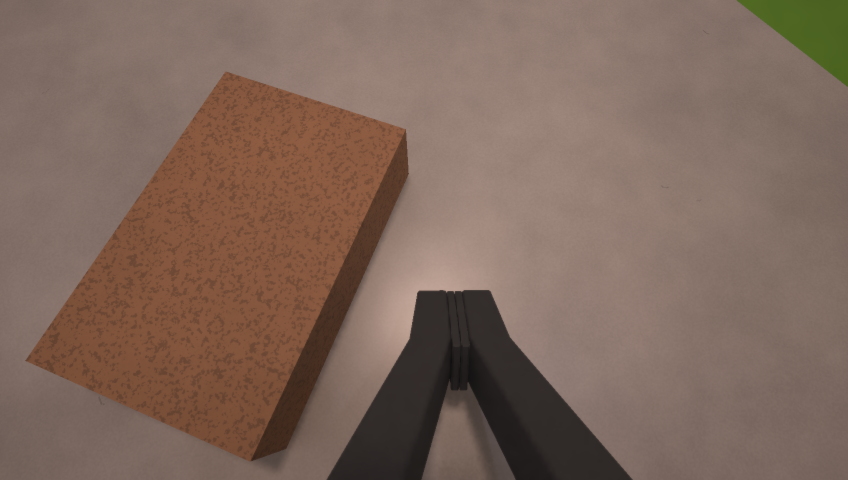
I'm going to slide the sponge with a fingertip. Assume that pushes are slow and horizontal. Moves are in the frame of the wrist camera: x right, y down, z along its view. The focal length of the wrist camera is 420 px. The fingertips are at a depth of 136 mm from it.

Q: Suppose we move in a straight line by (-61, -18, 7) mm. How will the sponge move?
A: It slides along with almost no turn.
